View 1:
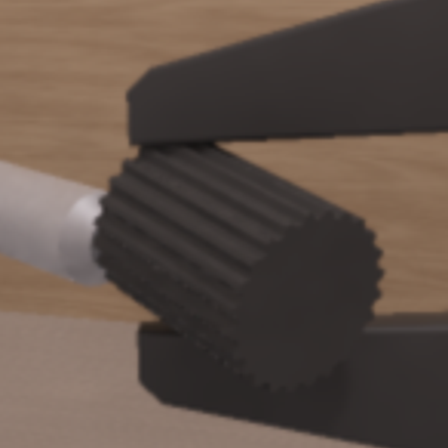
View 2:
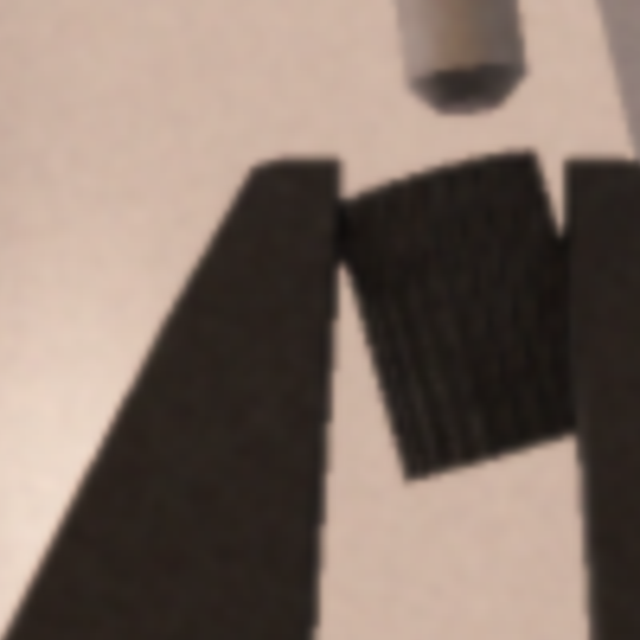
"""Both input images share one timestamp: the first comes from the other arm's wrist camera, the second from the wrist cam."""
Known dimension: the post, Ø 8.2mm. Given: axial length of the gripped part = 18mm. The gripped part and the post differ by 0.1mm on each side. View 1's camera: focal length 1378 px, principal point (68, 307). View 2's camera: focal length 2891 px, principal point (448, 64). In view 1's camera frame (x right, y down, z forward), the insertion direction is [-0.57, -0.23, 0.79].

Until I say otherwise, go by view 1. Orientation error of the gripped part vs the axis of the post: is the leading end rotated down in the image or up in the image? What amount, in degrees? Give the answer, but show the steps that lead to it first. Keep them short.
Leading end at (165, 216)
10 mm back along its center line: (239, 261)
If it were straight, that would be at (248, 240)
The difference has a component of 21.9 px down in the image
At about 13.28 px/mm, that's 21.9 / 13.28 = 1.6 mm
Its tail end leans asin(1.6 / 10) = 9° that way, so its leading end points up in the image
=> Up, 9°
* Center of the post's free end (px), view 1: (111, 243)
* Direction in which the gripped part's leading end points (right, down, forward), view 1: [-0.51, -0.39, 0.77]
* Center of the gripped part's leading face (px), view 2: (433, 181)
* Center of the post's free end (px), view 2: (470, 107)
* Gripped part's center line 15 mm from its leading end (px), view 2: (496, 403)
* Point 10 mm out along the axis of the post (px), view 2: (489, 255)
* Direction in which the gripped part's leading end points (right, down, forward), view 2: [-0.27, -0.95, 0.16]
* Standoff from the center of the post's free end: 4.9 mm
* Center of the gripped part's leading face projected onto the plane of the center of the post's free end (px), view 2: (424, 107)
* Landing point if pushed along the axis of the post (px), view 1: (128, 205)
